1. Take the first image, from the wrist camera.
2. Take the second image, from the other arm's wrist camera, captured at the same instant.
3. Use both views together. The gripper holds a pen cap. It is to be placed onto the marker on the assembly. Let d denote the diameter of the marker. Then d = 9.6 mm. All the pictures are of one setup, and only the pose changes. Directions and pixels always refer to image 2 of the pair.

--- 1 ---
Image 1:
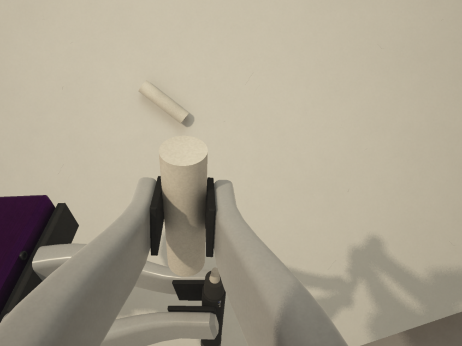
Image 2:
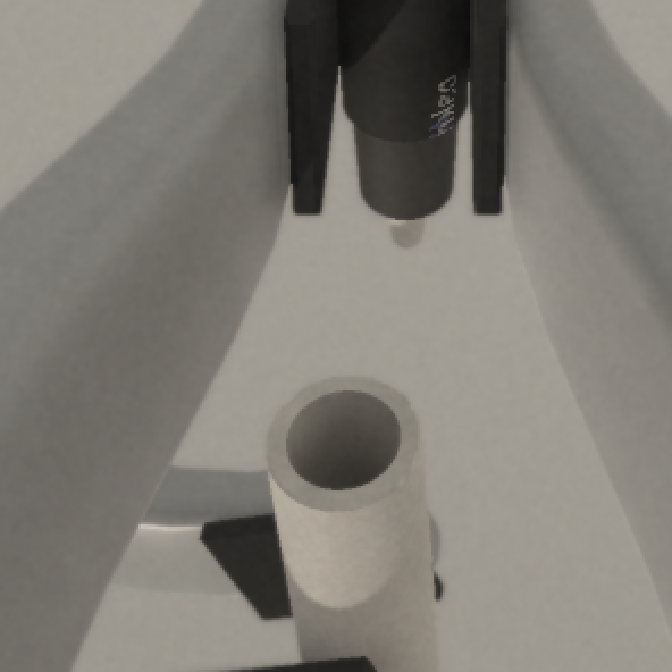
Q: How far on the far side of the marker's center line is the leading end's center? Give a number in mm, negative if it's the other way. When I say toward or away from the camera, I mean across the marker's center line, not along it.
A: -11.1
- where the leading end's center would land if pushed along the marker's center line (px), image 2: (337, 335)
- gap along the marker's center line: 14.5 mm

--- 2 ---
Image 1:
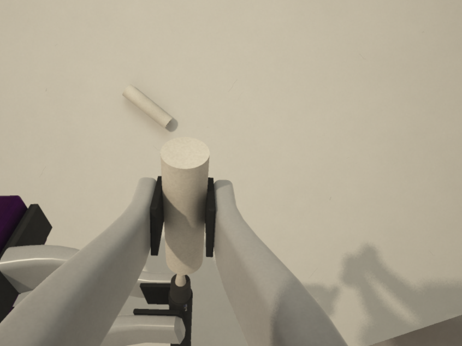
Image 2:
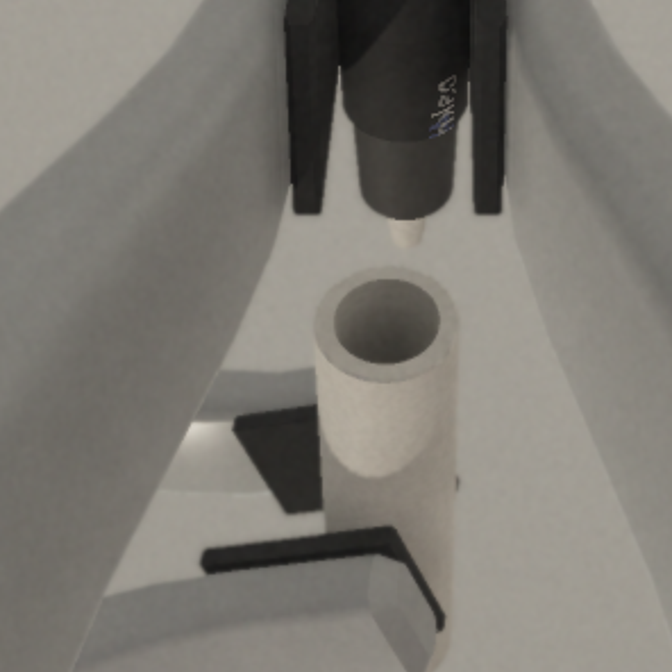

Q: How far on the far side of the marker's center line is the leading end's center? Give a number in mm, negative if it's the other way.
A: +2.0
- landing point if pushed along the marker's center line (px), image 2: (384, 221)
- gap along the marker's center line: 14.1 mm

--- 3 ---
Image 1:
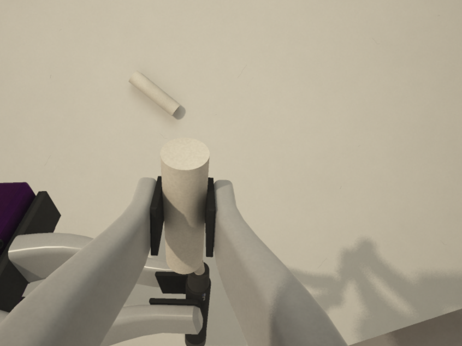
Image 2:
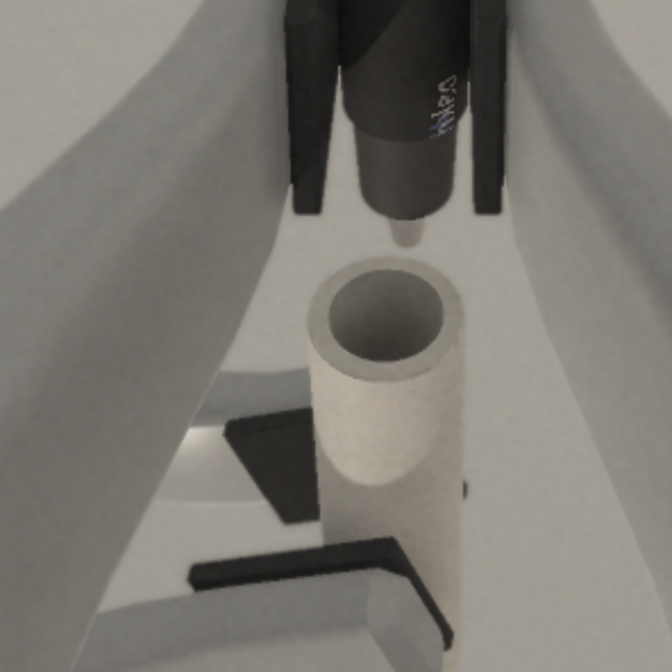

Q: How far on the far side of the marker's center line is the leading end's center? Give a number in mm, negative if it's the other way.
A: -5.9
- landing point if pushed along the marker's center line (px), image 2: (385, 286)
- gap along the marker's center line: 3.8 mm

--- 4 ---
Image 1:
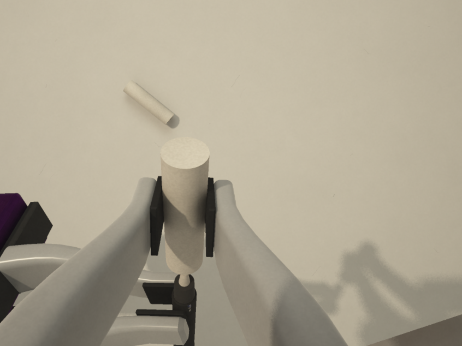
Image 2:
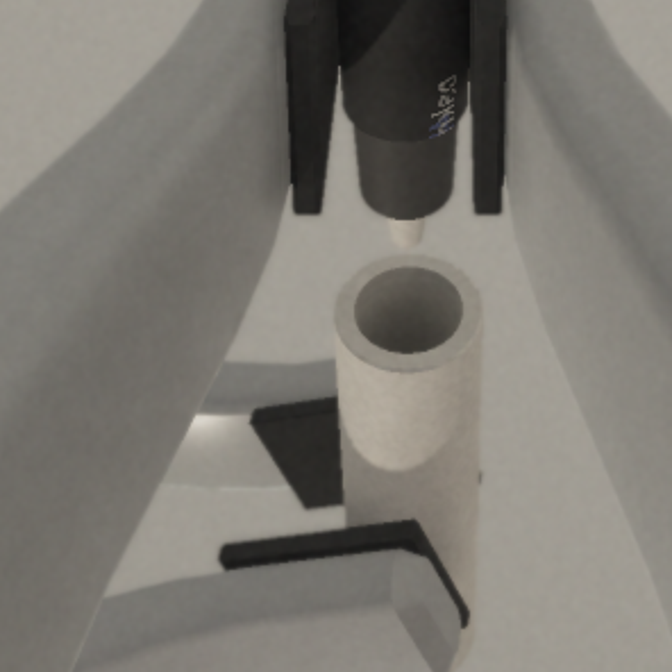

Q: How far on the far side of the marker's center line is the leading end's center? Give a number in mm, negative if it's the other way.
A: 0.0
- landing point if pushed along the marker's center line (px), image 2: (407, 236)
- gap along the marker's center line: 10.2 mm

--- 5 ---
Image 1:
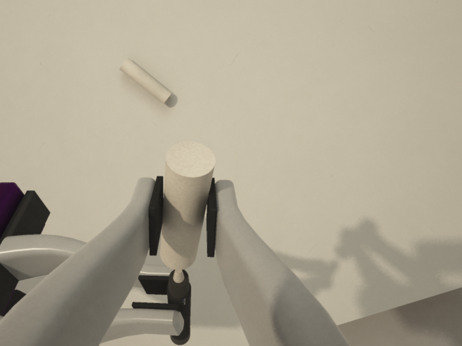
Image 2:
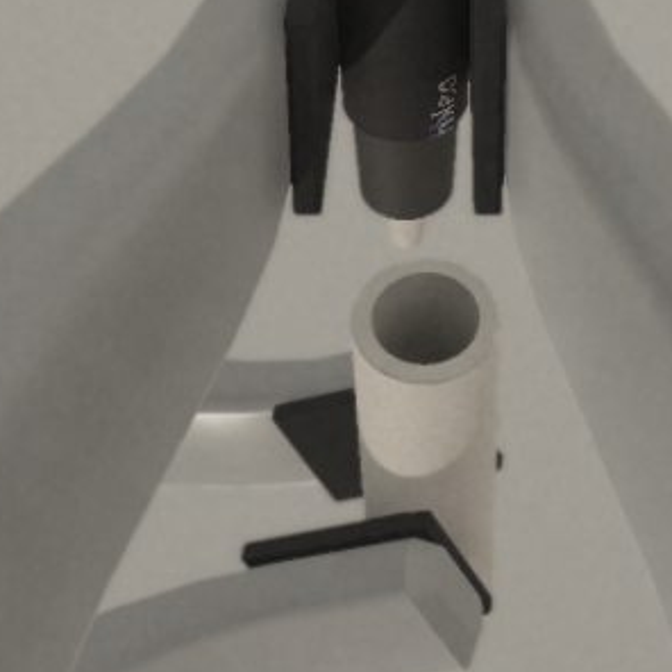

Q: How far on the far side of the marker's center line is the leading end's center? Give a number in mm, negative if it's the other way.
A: -0.2
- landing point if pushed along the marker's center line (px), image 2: (425, 237)
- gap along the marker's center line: 11.2 mm

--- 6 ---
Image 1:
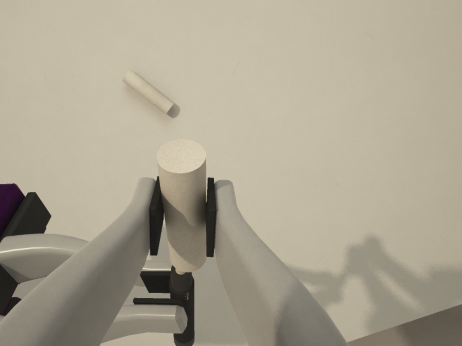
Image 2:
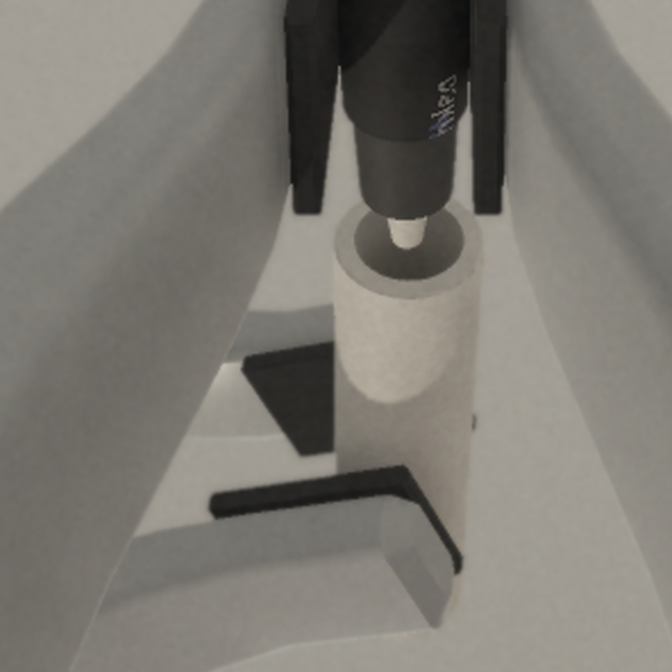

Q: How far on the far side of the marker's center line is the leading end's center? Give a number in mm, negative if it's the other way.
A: +3.2
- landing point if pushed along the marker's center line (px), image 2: (408, 211)
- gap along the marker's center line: 3.8 mm
